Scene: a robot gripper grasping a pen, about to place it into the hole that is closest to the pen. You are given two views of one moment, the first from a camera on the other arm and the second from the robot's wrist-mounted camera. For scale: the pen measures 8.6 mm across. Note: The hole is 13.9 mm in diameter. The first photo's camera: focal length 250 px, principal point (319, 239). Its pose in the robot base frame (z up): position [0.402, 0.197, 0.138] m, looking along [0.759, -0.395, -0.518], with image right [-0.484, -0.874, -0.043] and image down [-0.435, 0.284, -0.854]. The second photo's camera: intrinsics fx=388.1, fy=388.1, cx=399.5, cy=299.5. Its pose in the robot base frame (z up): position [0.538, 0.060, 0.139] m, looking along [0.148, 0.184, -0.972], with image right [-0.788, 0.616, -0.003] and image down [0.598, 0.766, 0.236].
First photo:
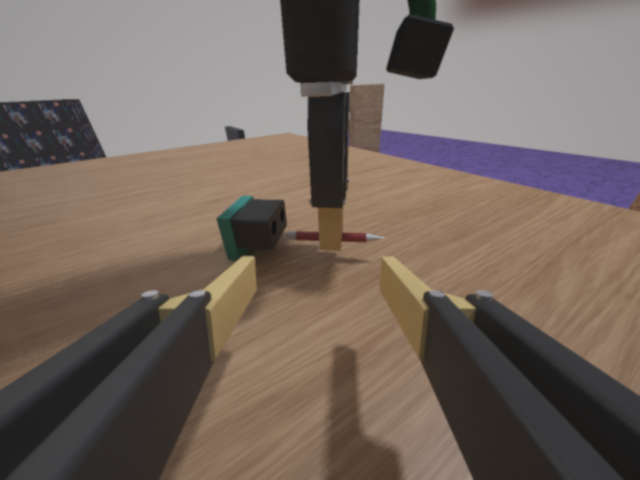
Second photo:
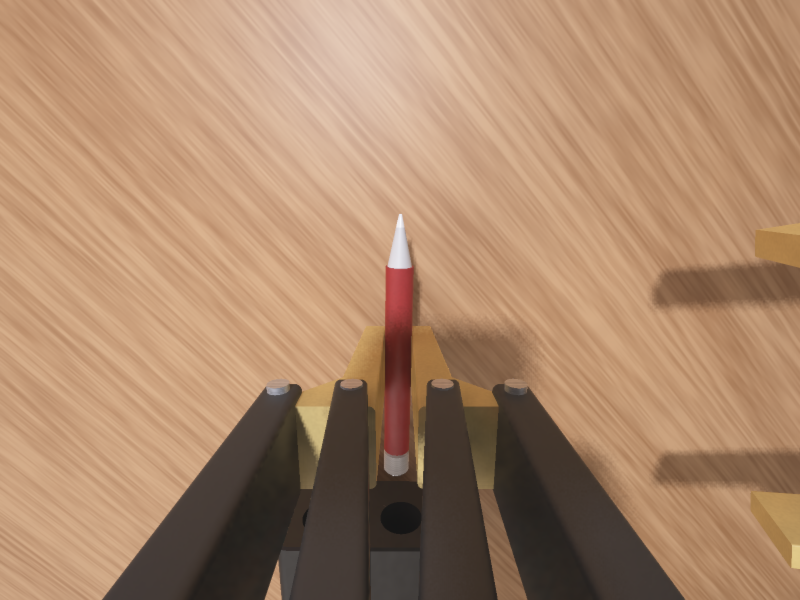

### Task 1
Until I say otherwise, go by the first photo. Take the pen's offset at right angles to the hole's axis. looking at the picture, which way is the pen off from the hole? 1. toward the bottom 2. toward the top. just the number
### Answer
1
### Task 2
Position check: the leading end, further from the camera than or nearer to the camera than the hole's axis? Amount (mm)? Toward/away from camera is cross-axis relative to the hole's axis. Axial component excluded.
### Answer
Further, 6 mm
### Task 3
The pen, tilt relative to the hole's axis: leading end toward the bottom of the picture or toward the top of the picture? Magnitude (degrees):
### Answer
Down, 1°
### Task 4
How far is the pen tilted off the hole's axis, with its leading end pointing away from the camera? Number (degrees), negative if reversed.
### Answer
1
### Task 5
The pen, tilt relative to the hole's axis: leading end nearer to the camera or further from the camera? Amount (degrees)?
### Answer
Further, 1°
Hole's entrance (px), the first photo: (274, 227)
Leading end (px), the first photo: (288, 235)
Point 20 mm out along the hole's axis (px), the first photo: (295, 228)
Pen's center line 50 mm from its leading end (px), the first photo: (341, 237)
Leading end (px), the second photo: (396, 469)
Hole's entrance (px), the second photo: (401, 517)
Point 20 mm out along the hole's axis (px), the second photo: (401, 465)
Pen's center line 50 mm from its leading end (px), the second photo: (398, 334)
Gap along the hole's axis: 12 mm
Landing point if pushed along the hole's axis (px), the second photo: (396, 497)
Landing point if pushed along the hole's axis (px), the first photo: (276, 234)
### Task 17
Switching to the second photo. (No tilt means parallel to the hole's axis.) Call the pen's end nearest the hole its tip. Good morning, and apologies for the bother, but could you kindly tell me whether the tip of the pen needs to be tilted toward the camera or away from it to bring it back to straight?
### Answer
Toward
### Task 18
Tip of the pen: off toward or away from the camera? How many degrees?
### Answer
Away, 2°
